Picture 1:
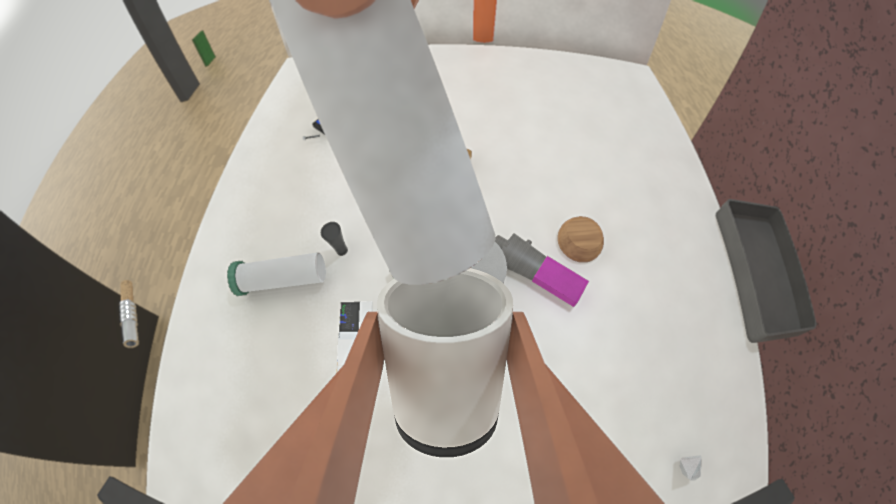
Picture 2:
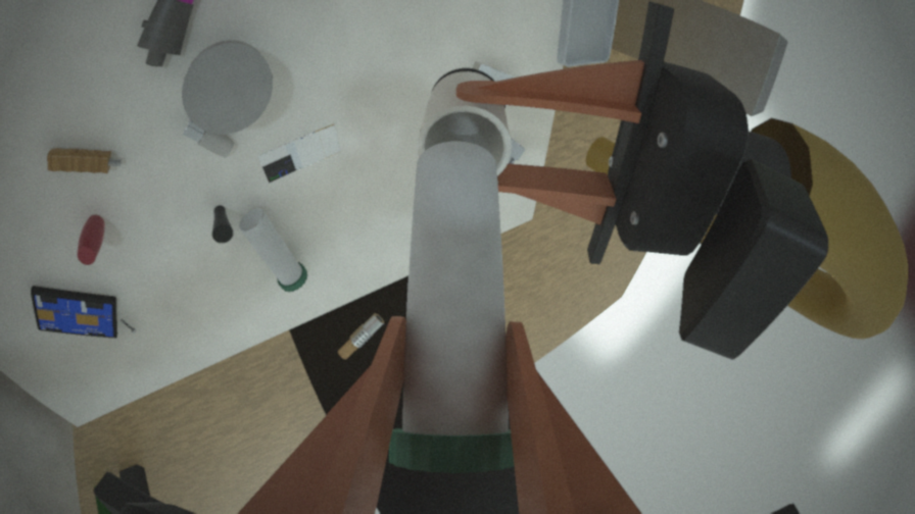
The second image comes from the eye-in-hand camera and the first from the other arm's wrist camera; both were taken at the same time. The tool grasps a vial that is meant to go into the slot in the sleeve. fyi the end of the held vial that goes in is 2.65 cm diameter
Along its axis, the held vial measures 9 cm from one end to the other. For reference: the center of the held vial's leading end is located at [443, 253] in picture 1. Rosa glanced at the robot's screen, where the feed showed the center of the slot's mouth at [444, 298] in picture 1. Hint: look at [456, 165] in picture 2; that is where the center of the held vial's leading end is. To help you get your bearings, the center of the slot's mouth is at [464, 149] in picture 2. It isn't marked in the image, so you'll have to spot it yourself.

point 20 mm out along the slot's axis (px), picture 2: [462, 179]
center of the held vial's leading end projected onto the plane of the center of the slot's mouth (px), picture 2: [457, 149]

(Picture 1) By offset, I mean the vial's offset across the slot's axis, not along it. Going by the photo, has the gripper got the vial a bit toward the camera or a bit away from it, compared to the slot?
A bit away from the camera, 2.3 mm.

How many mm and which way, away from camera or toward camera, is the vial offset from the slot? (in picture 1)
2.3 mm away from the camera.
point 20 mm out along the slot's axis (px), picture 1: [444, 222]

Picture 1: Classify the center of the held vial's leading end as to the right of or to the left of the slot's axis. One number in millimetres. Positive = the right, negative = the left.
-0.3
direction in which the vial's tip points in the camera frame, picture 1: [0.34, 0.83, 0.44]
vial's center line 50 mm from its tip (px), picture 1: [360, 50]
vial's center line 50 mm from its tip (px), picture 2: [455, 312]

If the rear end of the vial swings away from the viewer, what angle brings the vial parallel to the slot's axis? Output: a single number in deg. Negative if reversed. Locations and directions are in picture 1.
2

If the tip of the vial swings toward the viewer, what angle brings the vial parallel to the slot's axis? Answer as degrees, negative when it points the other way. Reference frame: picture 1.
2
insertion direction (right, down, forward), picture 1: [0.00, 0.90, 0.44]
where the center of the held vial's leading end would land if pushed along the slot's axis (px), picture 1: [443, 293]

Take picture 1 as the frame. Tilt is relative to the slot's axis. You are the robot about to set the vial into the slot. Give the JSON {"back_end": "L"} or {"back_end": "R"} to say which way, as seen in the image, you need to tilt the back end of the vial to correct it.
{"back_end": "R"}
